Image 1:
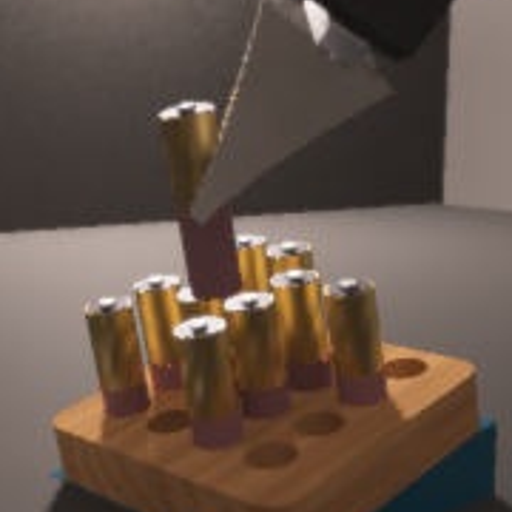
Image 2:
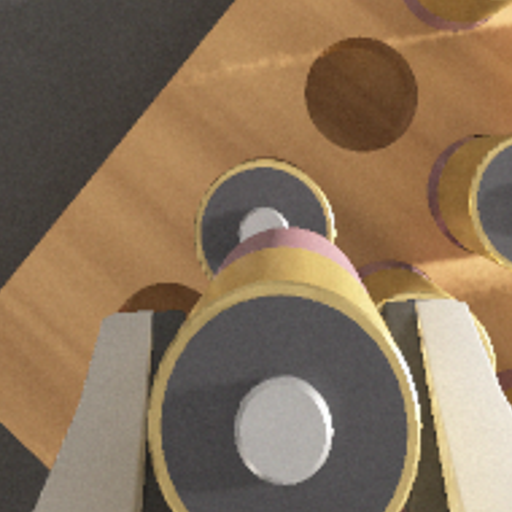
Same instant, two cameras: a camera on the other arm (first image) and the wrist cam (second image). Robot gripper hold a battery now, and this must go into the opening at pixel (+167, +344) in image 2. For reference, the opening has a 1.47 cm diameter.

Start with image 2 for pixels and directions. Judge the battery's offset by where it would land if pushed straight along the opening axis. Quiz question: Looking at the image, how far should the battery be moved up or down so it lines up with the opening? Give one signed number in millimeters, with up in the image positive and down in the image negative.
-9 mm

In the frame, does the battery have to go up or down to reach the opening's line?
It has to go down in the frame.

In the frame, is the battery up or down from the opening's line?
It's up from the line in the frame.

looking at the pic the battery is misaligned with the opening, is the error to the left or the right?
to the right

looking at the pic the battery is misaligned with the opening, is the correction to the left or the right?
to the left

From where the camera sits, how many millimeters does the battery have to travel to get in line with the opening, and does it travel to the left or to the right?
15 mm, to the left
